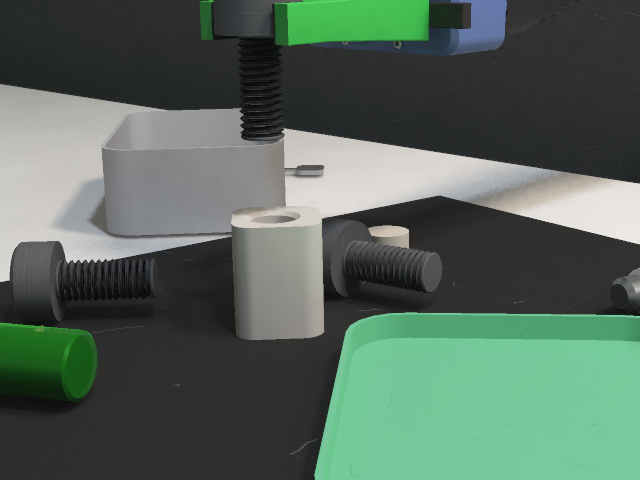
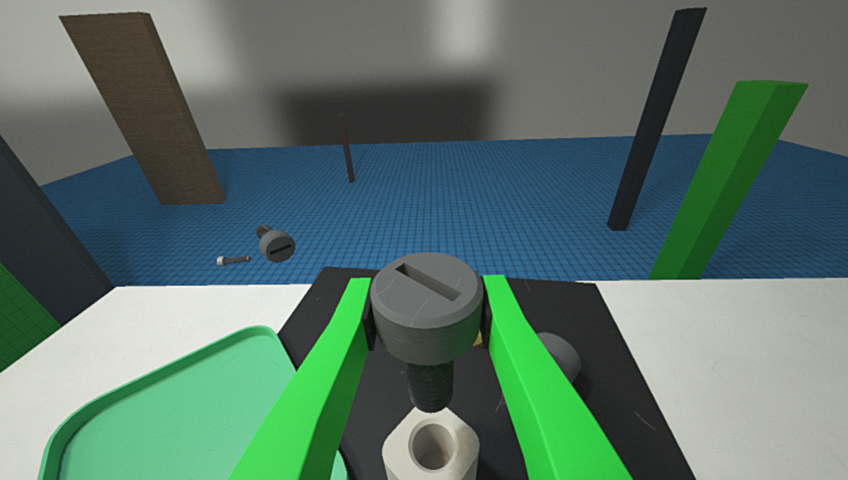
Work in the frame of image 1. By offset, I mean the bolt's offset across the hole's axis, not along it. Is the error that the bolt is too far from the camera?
No

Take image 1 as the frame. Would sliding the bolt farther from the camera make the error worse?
No

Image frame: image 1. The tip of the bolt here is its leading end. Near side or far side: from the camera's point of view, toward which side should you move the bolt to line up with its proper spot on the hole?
Far side

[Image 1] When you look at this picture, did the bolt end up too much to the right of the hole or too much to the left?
left

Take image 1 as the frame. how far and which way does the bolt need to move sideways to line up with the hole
3 mm right
